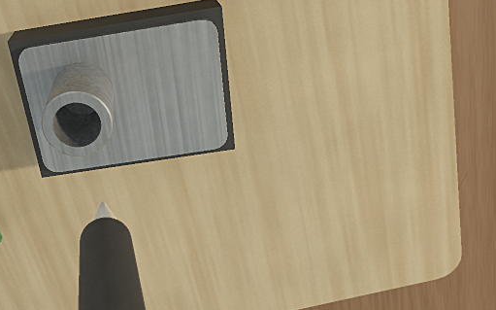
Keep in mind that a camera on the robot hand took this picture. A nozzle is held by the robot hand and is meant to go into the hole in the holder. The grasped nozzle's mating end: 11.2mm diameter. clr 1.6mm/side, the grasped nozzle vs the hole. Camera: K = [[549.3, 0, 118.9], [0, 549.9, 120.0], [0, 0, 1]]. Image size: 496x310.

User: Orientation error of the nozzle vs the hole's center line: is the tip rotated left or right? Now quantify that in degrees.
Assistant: left, 2 degrees
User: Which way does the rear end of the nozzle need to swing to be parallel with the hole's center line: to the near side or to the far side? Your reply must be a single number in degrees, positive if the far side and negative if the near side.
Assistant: +12
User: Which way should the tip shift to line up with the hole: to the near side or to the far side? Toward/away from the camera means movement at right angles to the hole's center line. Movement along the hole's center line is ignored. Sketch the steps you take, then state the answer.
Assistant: Tip at (102, 205), hole at (76, 125)
Gap along the axis ≈ 4.0 mm
Pushed straight in, it lands at (103, 198)
Its miss has a component of 70.0 px to the far side
Scale that way ≈ 2.9 px/mm
Offset = 70.0 / 2.9 = 24.1 mm
Answer: near side
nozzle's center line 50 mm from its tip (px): (109, 286)
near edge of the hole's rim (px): (78, 102)
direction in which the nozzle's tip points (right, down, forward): [-0.06, -0.21, 0.98]
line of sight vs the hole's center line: 24 degrees
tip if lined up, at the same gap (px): (75, 130)
